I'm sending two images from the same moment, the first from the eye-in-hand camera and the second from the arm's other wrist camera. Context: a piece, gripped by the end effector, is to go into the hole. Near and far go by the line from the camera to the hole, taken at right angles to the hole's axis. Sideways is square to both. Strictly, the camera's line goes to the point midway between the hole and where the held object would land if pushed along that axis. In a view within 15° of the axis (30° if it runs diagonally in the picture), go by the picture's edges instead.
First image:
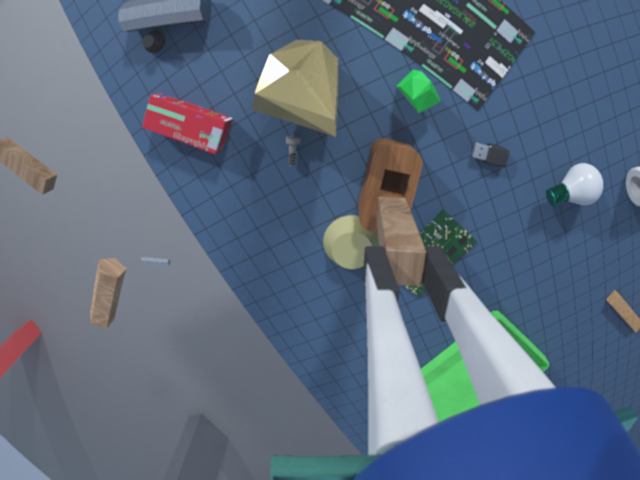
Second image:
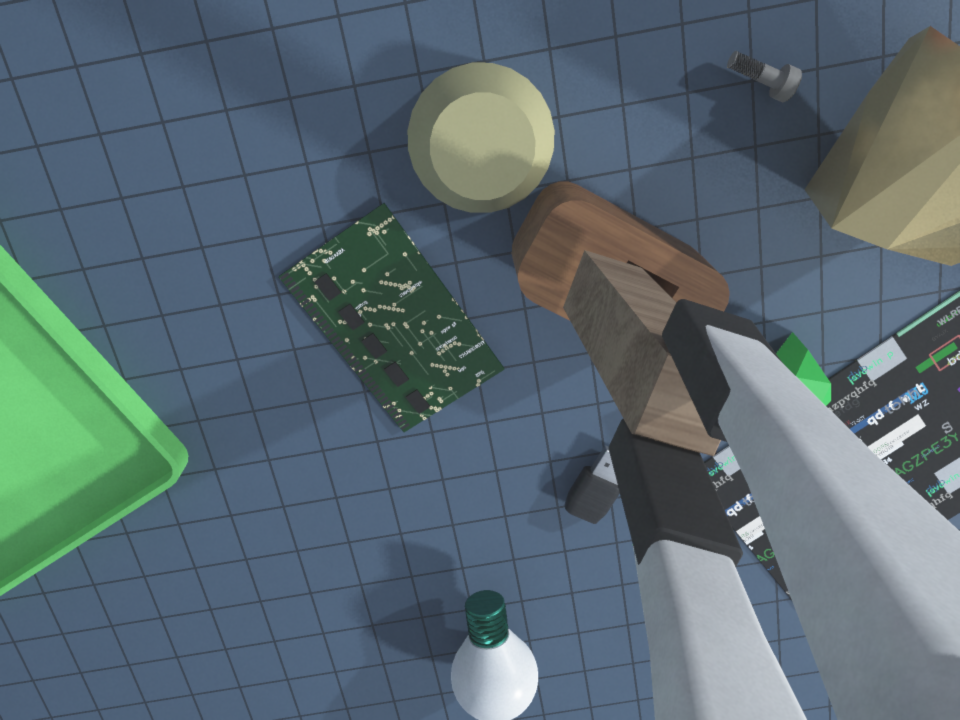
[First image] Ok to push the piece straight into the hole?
Not yet. Swing the piece's back end 2° away from the camera, pivoting on its tip. Twist it 10° clockwise, as seen from its back end. Move the piece 0.96 cm right and 1.34 cm towards the camera. Then guide it straight in.

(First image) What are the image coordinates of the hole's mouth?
[394, 184]

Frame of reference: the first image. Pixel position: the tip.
[390, 210]

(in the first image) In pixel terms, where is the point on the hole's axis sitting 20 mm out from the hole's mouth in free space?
[398, 192]

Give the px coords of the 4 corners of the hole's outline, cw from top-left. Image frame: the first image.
[384, 168], [410, 174], [404, 199], [378, 194]

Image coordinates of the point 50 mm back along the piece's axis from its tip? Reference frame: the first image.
[397, 236]

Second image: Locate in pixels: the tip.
[601, 287]

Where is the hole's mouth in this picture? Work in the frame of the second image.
[637, 299]

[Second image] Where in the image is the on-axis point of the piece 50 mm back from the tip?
[641, 340]

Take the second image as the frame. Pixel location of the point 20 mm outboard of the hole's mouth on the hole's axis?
[651, 319]

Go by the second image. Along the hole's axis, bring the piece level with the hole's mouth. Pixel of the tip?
[596, 276]

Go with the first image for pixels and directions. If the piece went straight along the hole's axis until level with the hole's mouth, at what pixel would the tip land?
[389, 204]

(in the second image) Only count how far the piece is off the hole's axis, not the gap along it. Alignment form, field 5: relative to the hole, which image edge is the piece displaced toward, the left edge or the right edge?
Left edge

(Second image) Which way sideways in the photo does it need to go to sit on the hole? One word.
right
